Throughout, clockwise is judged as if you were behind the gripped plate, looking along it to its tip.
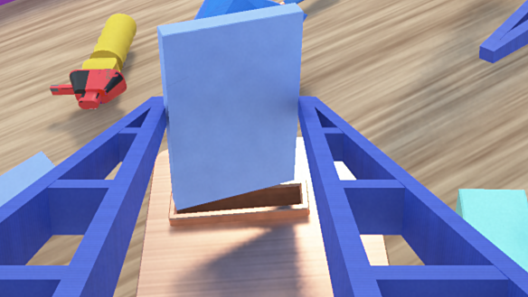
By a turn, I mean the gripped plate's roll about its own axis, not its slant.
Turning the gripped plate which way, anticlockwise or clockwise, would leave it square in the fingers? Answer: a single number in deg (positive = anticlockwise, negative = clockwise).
-20
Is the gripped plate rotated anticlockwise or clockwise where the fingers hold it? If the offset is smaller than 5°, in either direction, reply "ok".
Anticlockwise
